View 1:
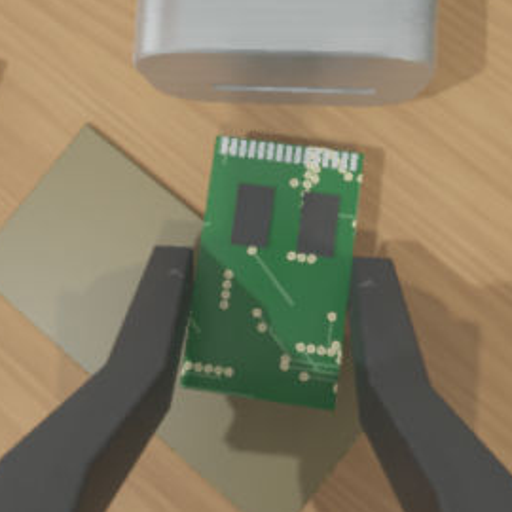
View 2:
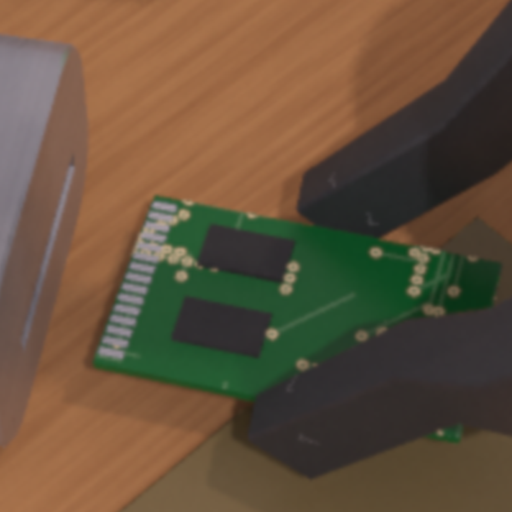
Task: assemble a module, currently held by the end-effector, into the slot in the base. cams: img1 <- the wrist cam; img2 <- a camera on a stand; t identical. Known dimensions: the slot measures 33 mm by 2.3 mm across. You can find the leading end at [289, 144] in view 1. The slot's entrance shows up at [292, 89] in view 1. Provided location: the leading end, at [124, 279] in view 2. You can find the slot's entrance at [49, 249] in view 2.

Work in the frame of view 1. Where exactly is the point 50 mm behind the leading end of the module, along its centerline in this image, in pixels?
[258, 379]

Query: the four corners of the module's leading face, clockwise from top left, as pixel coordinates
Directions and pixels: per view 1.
[216, 134], [364, 153], [363, 154], [216, 136]

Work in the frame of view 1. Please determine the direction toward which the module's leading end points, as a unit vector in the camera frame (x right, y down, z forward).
[0.14, -0.98, 0.11]

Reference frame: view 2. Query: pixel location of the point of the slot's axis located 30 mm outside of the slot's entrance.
[250, 279]

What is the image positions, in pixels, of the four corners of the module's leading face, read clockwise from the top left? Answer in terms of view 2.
[154, 194], [154, 201], [92, 368], [92, 361]

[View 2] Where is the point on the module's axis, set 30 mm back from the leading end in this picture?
[321, 318]

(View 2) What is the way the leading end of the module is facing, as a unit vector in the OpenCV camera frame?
[-0.97, -0.20, 0.12]

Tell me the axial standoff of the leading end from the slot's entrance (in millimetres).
11.1 mm

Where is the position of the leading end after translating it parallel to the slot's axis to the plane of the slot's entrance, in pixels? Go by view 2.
[51, 268]

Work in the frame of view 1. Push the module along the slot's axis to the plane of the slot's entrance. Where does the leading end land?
[291, 94]

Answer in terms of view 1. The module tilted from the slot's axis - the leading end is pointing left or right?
right

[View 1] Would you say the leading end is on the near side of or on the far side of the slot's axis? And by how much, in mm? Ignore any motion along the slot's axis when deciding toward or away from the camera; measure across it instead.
far side, 4.6 mm

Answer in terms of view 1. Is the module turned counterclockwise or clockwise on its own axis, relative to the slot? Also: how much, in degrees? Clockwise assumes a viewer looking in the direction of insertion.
clockwise, 2.5°
